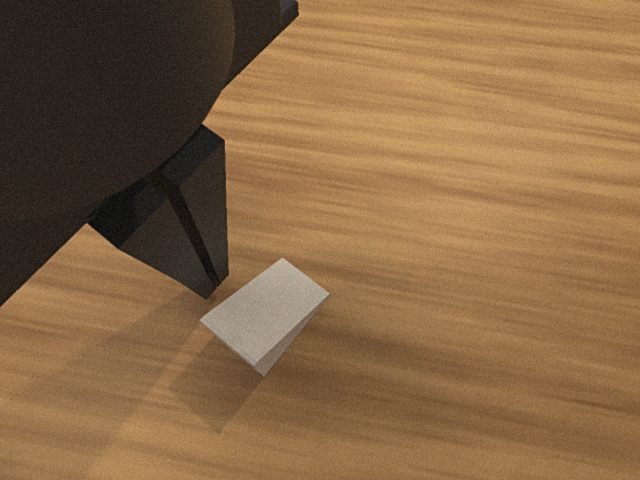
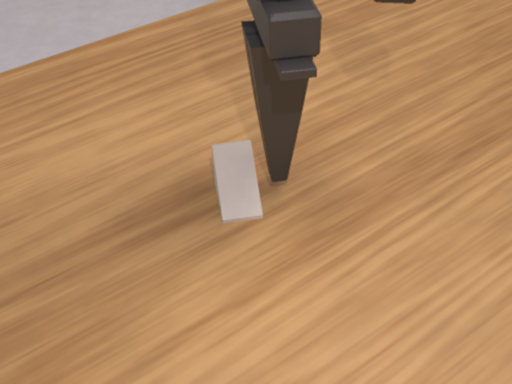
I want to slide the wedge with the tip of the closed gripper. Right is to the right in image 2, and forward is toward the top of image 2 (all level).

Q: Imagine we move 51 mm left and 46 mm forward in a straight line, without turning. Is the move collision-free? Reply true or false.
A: false
